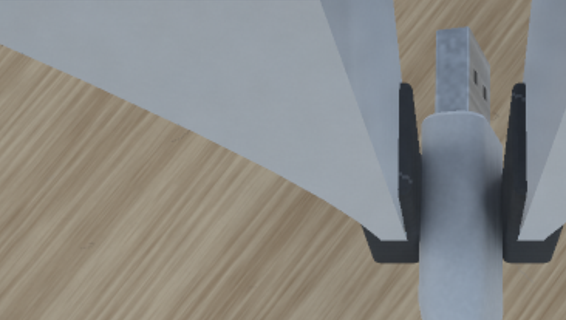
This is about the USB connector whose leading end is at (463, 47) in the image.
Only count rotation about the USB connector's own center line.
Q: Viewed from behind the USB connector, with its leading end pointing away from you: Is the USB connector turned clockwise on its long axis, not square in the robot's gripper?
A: no
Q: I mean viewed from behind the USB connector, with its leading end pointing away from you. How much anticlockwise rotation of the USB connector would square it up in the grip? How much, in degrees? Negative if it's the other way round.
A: -14
